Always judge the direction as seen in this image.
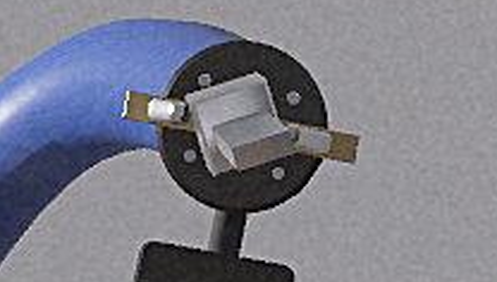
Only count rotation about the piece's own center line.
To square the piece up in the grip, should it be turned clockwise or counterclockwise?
clockwise
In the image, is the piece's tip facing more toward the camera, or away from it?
toward
